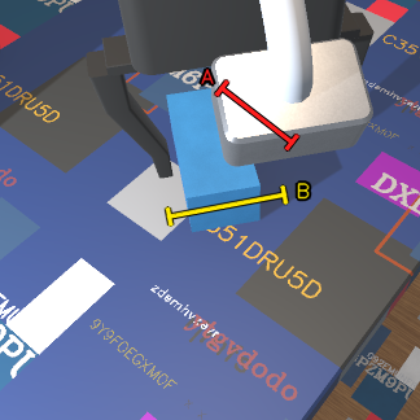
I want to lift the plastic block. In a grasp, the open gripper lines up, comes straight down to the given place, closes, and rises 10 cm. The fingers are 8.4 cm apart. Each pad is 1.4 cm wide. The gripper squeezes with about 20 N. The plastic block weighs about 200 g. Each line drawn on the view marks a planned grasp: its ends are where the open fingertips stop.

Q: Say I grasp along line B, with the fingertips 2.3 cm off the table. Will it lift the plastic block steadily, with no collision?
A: Yes
